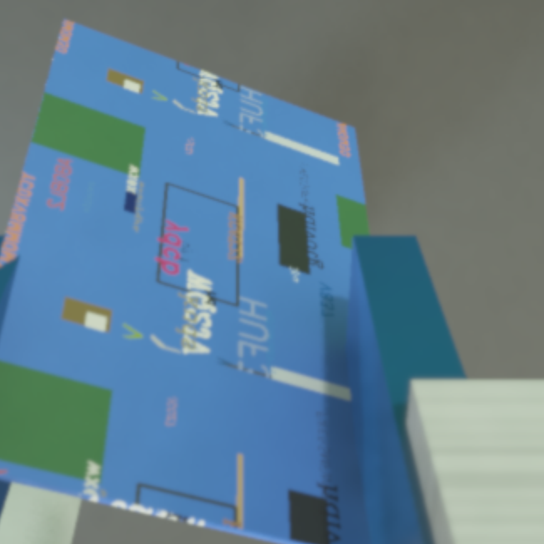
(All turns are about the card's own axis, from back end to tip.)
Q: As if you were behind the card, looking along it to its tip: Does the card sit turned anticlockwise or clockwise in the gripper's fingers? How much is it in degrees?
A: 24° clockwise
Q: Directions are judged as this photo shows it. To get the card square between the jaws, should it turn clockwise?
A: no
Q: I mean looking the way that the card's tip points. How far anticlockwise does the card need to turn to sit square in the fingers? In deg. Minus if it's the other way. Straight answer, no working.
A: 24
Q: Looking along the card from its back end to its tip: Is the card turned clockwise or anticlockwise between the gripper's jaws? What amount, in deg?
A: 24° clockwise
